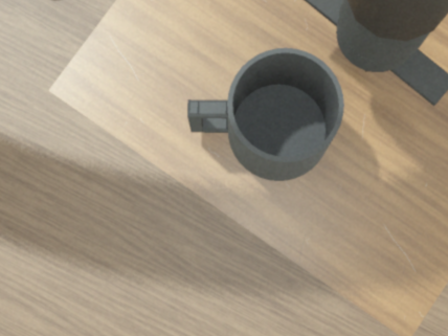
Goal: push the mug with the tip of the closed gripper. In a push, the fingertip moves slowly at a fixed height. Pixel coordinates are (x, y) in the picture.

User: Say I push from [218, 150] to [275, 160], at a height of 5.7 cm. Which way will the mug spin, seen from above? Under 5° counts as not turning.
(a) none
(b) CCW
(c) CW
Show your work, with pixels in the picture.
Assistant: In the picture, it goes mostly right.
The center of mass is at [273, 120]. Projected to the push's height, it's at [274, 114].
The push's line passes below the center of mass.
Pushing right, below the center of mass, turns it counterclockwise.
Answer: b
